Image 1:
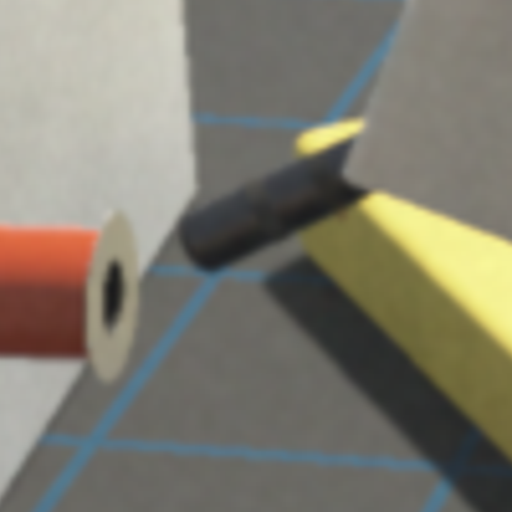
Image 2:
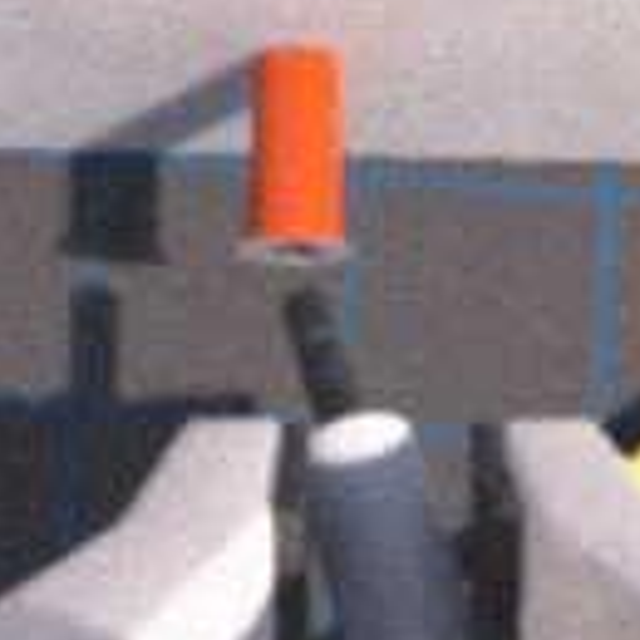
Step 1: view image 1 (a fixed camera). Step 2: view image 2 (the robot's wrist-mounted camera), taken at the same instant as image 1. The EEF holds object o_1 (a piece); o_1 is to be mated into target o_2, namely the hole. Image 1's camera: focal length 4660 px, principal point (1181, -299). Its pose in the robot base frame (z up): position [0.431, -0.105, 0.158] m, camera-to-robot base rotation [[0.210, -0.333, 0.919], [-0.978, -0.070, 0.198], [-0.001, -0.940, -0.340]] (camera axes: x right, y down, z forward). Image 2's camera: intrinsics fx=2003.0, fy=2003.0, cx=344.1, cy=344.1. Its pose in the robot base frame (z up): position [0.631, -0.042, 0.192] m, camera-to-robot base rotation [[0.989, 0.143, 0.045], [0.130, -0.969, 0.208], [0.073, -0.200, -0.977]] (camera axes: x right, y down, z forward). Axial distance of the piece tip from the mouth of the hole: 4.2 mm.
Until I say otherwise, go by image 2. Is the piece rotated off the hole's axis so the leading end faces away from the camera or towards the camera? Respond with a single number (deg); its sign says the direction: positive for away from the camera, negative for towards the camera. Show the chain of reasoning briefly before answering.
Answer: If it were straight, the piece would be seen about 77° from end-on
It's seen about 54° from end-on
Its back end leans 77 - 54 = 23° towards the camera, so its leading end points away from the camera
Answer: 23
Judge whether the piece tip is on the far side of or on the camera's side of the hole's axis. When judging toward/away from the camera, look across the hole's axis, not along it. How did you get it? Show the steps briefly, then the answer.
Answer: Image 2: leading end at (302, 297), hole at (294, 250)
Image 1: leading end at (189, 248), hole at (112, 296)
Let g be the gap along the axis, d the offset away from image 2's camera, and s the offset to the right in image 2
s ≈ 0.6 mm
In image 2 it looks 3.4 mm out along the axis: 0.97 g + 0.25 d = 3.4
In image 1 it looks -2.6 mm across the axis (down is positive): 0.86 d - 0.51 s = -2.6
Solving: g = 4.2 mm, d = -2.7 mm
Answer: Camera's side
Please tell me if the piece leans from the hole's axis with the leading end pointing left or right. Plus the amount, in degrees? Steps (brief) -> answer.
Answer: Leading end at (302, 297)
20 mm back along its center line: (375, 525)
If it were straight, that would be at (300, 570)
The difference has a component of 72.2 px right
At about 14.39 px/mm, that's 72.2 / 14.39 = 5.0 mm
Its back end leans asin(5.0 / 20) = 14° that way, so its leading end points left
Answer: Left, 14°
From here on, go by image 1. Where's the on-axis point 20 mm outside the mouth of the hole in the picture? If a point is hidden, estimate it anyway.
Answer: (489, 310)
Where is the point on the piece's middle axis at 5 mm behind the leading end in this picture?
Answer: (275, 206)
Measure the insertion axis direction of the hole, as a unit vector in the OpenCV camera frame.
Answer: [-1.00, -0.03, 0.08]
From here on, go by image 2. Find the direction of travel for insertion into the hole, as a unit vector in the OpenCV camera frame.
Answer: [0.00, -0.98, 0.20]
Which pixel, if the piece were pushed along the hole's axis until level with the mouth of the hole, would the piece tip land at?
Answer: (302, 241)
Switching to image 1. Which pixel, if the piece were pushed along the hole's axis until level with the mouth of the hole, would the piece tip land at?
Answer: (110, 246)
